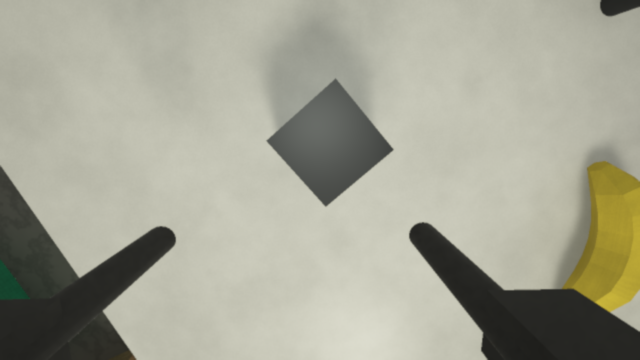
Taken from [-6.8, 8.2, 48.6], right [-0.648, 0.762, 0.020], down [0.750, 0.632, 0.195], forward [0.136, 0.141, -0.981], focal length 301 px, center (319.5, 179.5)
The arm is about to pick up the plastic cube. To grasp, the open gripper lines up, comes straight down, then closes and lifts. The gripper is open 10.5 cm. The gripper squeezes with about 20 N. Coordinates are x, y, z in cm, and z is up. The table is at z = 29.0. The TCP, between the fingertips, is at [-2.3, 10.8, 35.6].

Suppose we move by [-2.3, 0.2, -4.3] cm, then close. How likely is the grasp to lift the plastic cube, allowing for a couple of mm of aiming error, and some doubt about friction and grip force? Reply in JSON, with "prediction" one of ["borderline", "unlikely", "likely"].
{"prediction": "unlikely"}

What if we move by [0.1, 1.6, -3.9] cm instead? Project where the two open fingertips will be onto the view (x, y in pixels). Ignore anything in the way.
[227, 229] and [405, 227]

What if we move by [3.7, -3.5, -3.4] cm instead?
[114, 224] and [301, 221]

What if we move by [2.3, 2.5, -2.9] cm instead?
[212, 273] and [396, 270]
